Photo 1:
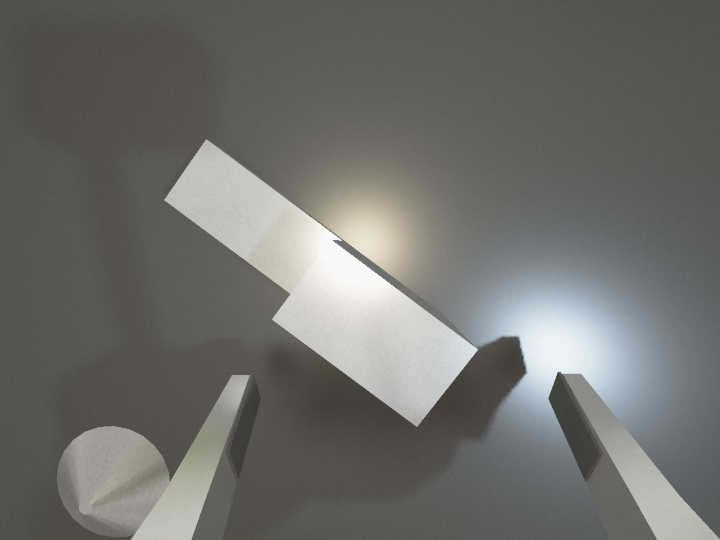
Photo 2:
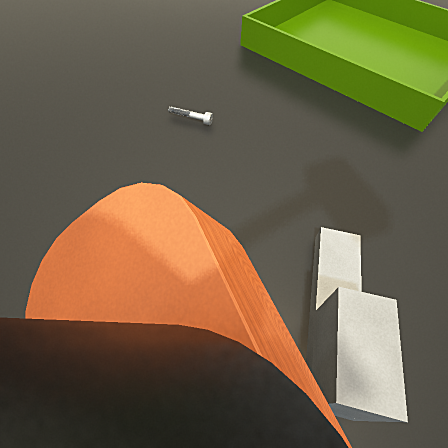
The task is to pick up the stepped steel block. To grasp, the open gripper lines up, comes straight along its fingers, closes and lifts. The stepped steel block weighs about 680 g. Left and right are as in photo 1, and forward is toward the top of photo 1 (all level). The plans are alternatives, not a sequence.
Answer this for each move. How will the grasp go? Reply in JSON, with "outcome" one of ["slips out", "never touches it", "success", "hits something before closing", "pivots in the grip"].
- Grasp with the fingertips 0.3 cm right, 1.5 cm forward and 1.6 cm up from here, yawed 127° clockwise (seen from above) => {"outcome": "success"}
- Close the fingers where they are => {"outcome": "slips out"}
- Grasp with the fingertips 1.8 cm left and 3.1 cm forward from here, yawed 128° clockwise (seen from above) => {"outcome": "success"}
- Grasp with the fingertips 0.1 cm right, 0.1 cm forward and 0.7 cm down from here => {"outcome": "slips out"}
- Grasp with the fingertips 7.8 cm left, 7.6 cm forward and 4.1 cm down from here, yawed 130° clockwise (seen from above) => {"outcome": "hits something before closing"}
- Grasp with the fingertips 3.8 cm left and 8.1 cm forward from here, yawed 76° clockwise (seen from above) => {"outcome": "hits something before closing"}
